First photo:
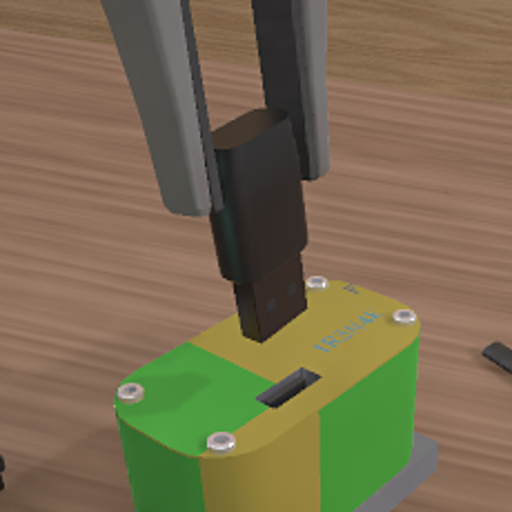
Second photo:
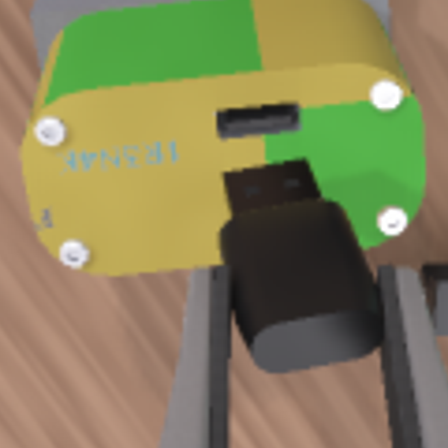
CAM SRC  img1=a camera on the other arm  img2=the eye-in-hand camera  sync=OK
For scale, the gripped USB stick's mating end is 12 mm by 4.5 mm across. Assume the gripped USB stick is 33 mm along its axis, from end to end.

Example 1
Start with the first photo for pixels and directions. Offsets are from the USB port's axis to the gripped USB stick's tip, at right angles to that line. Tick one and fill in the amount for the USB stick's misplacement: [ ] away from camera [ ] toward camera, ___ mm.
Away from camera, 2 mm

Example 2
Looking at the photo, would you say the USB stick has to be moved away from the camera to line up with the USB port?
No

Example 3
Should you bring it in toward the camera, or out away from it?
In toward the camera

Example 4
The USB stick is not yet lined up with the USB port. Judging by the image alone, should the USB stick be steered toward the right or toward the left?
Toward the right

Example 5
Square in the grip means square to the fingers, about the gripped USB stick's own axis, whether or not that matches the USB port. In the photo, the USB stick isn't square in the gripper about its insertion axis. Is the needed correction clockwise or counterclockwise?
Clockwise

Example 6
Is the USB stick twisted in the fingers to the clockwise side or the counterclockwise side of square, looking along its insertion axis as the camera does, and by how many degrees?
the counterclockwise side, 6 degrees

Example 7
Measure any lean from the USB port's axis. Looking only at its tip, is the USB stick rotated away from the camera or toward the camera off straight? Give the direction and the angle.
Away from the camera, 3°

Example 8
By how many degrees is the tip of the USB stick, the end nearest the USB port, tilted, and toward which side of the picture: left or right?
5° to the right
